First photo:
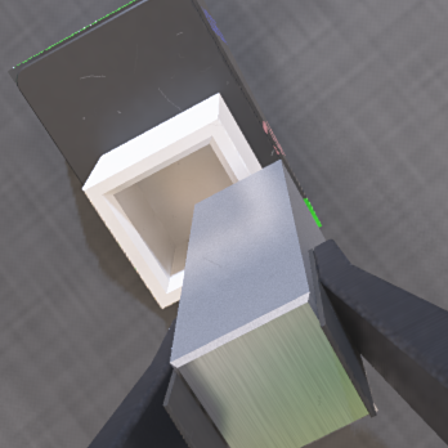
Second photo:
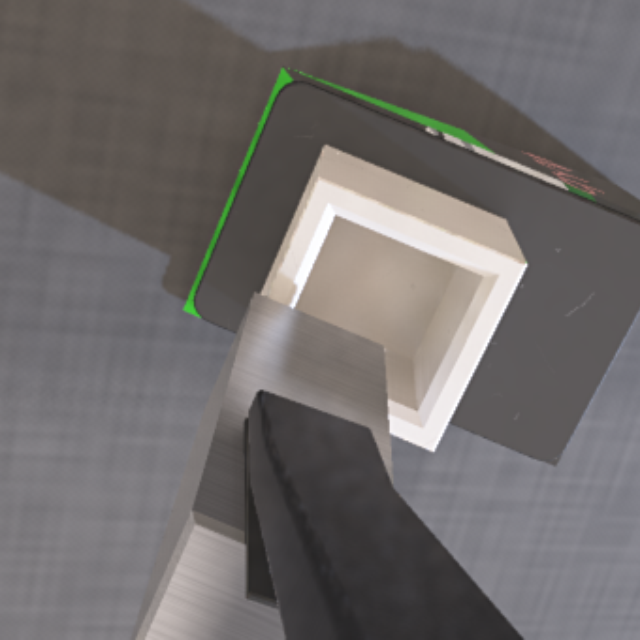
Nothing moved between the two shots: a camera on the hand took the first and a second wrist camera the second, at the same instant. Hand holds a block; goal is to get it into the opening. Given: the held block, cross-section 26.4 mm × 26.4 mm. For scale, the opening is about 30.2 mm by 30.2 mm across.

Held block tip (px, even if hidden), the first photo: [260, 220]
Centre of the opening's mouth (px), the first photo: [188, 217]
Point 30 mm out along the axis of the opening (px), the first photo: [182, 263]
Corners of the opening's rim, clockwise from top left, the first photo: [111, 197], [209, 145], [262, 236], [169, 284]
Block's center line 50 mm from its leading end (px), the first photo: [268, 307]
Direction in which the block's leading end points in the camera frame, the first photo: [-0.07, -0.29, 0.96]
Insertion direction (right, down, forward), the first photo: [-0.08, -0.30, 0.95]
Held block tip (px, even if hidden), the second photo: [292, 376]
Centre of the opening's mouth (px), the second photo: [377, 318]
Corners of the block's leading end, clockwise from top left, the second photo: [257, 296], [377, 346], [327, 453], [211, 405]
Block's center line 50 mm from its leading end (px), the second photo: [272, 515]
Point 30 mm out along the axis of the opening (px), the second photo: [378, 383]
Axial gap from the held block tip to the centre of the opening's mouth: 0.13 cm
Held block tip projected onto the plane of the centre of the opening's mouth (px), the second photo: [293, 373]
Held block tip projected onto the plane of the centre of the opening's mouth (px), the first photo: [260, 218]
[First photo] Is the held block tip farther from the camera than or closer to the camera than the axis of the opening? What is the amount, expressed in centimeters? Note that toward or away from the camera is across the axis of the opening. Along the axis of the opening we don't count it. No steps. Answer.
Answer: Farther, 0.04 cm
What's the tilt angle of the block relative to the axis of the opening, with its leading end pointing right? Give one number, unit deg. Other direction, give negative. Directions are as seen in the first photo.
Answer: 1
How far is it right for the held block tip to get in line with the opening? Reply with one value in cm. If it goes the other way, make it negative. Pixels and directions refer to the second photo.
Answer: 1.50
